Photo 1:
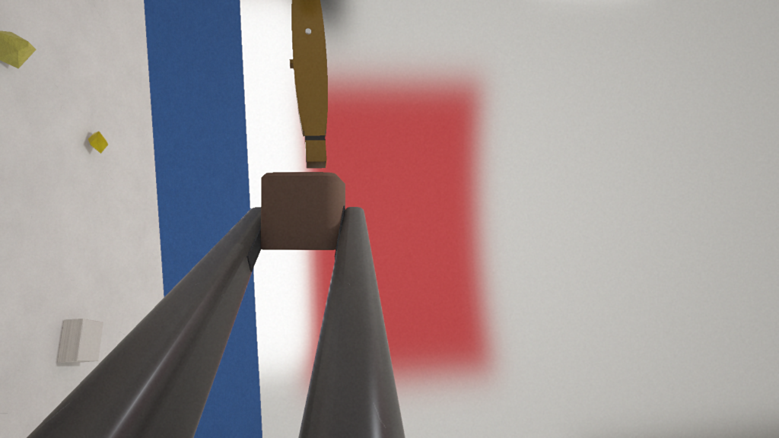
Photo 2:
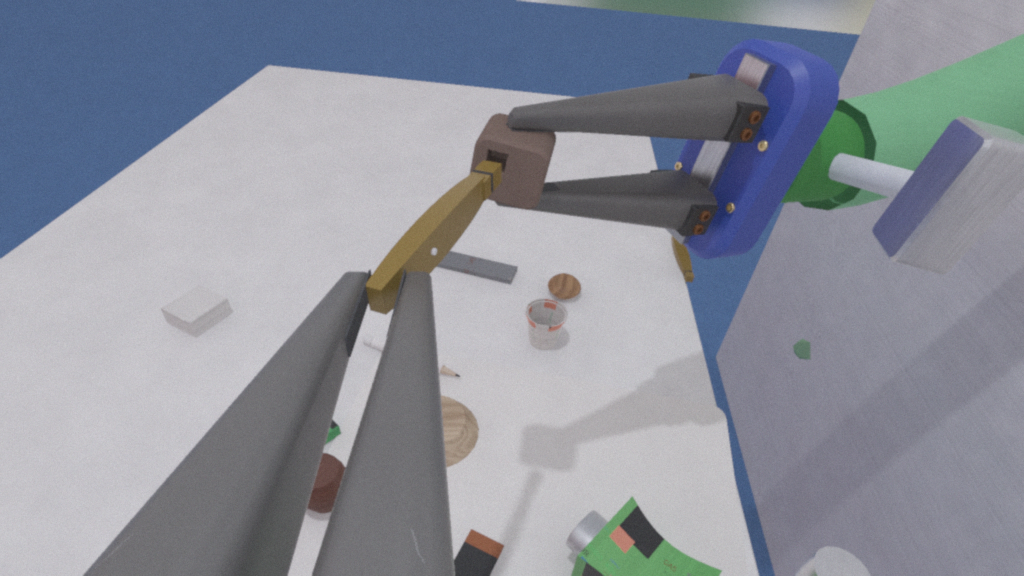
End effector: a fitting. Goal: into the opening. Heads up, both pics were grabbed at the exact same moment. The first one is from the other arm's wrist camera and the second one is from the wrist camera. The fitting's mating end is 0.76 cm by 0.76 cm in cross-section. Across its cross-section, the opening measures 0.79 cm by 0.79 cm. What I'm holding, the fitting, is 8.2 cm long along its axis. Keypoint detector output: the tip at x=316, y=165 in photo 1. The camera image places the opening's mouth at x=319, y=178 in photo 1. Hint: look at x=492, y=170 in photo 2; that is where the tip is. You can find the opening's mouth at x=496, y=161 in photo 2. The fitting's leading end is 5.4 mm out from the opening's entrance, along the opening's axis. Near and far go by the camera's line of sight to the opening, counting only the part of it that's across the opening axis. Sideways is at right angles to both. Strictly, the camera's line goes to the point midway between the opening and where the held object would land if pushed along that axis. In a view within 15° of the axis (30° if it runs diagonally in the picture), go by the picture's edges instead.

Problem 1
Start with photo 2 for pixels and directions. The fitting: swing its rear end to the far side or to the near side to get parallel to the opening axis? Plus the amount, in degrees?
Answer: 8° to the near side
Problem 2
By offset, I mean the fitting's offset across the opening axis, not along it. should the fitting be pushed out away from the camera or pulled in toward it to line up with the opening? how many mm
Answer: pulled in toward the camera, 1.3 mm
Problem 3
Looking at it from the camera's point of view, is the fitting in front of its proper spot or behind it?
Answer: behind
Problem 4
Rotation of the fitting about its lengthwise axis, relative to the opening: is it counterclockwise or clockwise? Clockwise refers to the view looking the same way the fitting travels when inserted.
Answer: Counterclockwise
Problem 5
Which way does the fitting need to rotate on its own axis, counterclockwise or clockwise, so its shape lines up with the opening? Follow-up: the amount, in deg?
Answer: 12° clockwise
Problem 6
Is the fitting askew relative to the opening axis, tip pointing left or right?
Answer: Right
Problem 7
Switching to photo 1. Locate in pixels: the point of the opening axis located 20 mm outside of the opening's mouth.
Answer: x=319, y=127
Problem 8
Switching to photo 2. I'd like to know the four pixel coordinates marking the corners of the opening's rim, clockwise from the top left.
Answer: x=488, y=149, x=507, y=155, x=503, y=173, x=484, y=168
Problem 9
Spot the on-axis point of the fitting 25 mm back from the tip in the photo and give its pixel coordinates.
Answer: x=464, y=201
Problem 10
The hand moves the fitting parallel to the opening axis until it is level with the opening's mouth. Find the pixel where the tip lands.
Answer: x=495, y=164
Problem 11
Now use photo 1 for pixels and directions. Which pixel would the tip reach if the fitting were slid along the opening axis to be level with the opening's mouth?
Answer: x=316, y=178
